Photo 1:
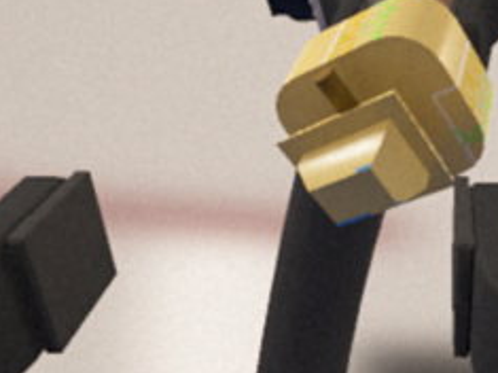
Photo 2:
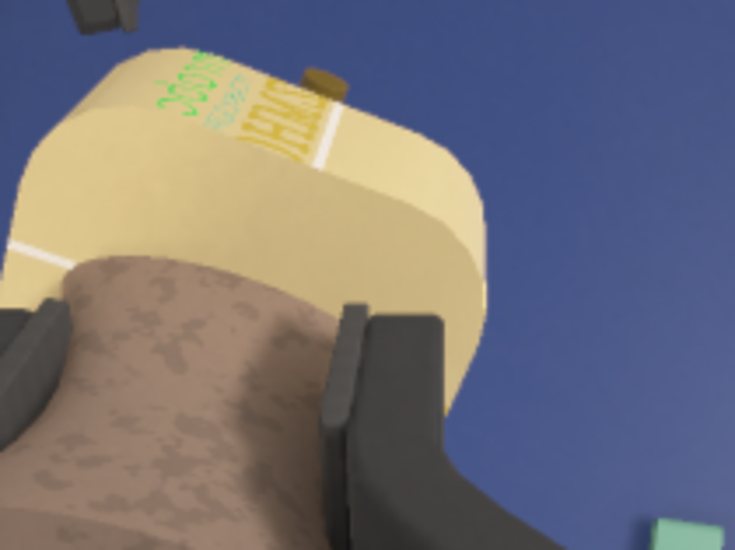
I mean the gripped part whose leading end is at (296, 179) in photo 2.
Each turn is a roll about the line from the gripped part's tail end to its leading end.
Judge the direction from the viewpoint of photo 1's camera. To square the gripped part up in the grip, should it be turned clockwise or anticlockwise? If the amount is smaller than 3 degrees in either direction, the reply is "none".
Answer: Clockwise
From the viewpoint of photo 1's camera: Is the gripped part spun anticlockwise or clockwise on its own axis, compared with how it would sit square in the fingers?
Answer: Anticlockwise
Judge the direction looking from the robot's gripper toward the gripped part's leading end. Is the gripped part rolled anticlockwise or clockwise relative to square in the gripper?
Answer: Clockwise
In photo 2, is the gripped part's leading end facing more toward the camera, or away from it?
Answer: Away
